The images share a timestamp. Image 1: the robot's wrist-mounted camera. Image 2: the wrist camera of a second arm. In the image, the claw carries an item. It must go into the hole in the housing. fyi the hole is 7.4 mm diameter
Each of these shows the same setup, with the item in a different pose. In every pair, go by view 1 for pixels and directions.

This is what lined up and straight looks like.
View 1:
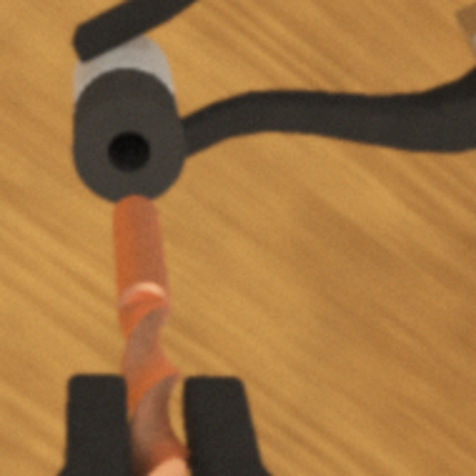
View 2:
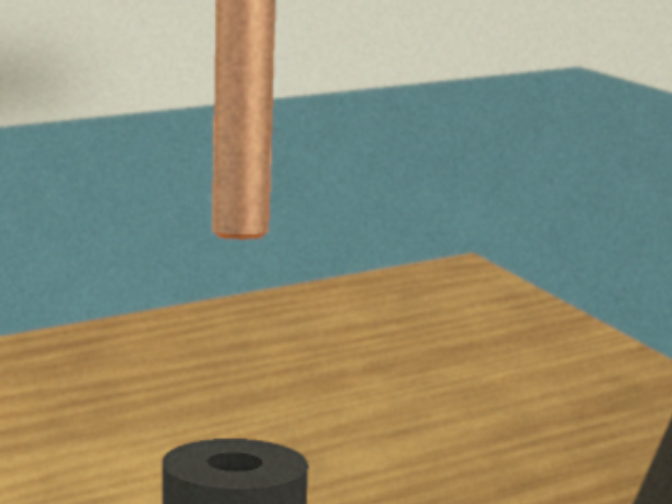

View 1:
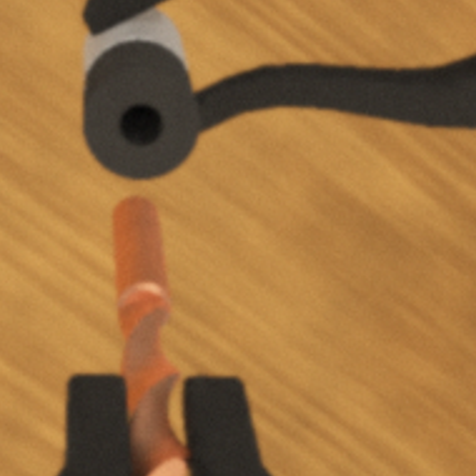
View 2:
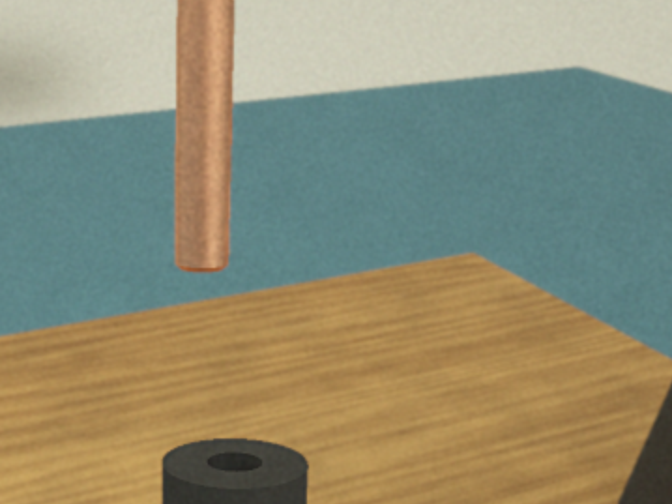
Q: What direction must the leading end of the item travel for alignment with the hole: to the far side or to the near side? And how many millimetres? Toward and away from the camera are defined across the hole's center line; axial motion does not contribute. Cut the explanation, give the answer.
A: near side, 5.8 mm
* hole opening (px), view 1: x=141, y=125
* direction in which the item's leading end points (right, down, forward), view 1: [0.03, -0.27, 0.96]

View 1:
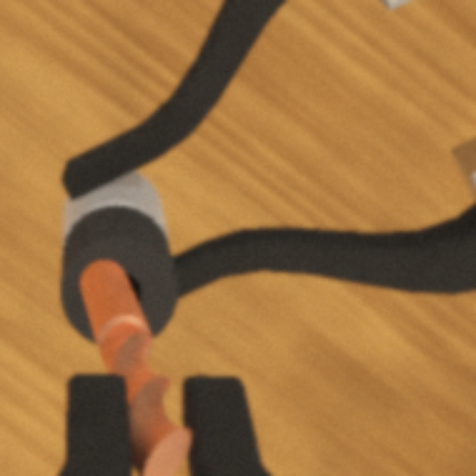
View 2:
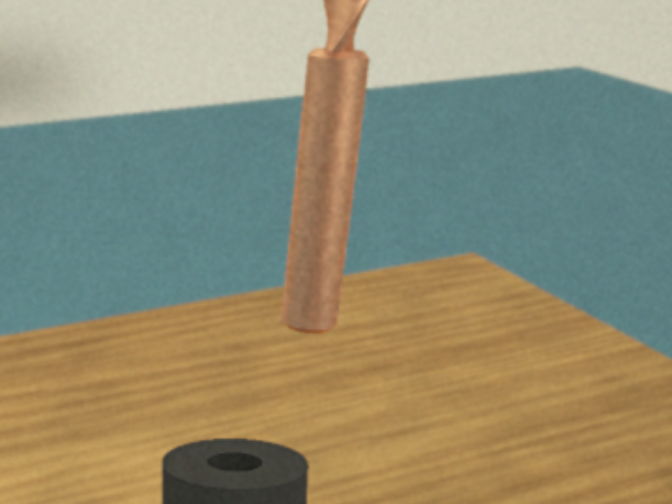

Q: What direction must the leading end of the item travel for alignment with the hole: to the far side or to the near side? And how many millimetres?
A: far side, 8.5 mm
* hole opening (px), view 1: x=119, y=293
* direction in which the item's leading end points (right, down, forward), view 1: [-0.04, -0.09, 1.00]
